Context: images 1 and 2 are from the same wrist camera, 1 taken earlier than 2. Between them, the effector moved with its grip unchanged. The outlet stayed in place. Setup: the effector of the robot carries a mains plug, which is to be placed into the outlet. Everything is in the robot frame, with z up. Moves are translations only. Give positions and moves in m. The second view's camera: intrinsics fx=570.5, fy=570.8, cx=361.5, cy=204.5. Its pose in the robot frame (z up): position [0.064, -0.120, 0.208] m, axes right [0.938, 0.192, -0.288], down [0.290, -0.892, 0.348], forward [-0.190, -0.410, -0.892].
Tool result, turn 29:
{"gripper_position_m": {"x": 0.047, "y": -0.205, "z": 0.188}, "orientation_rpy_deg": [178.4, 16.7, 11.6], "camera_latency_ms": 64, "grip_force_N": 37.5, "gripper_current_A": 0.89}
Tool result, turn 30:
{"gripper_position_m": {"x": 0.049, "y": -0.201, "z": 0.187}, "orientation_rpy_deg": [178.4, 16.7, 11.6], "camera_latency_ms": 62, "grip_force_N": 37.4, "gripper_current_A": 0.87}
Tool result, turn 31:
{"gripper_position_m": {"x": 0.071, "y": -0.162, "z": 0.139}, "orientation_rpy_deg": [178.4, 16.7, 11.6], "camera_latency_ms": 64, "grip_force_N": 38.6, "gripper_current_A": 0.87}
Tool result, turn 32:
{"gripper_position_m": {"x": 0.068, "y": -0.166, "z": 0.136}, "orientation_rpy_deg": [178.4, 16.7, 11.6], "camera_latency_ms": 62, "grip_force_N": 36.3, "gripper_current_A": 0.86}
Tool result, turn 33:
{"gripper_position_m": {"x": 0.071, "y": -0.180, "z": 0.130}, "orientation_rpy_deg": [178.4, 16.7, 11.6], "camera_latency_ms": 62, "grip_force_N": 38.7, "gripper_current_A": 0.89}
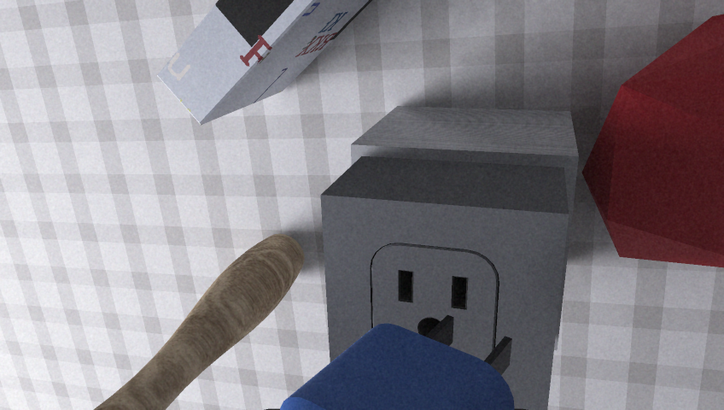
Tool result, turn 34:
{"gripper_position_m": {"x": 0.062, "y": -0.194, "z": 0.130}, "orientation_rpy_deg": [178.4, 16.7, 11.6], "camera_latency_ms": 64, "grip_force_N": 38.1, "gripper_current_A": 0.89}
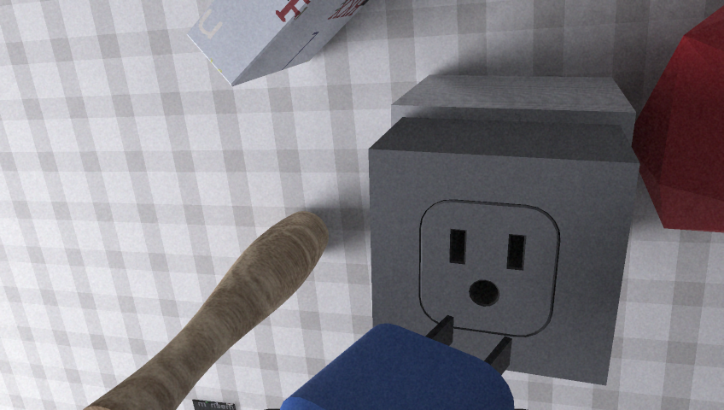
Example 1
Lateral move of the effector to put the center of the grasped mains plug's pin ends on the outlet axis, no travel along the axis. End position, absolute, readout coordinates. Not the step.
{"x": 0.059, "y": -0.182, "z": 0.130}
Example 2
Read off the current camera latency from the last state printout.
64 ms
